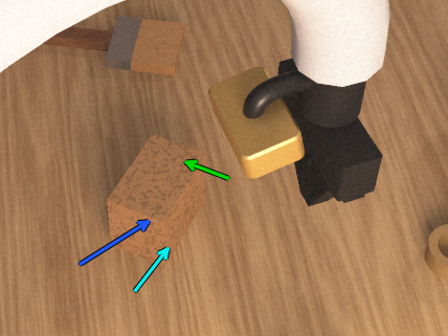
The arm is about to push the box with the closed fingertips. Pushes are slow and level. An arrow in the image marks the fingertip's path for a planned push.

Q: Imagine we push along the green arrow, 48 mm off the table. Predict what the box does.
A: It slides, and turns counterclockwise by about 25° (seen from above).

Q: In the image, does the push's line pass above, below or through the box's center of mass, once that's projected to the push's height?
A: Above it

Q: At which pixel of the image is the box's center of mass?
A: (158, 200)

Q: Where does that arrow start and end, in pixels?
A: From (227, 178) to (186, 162)
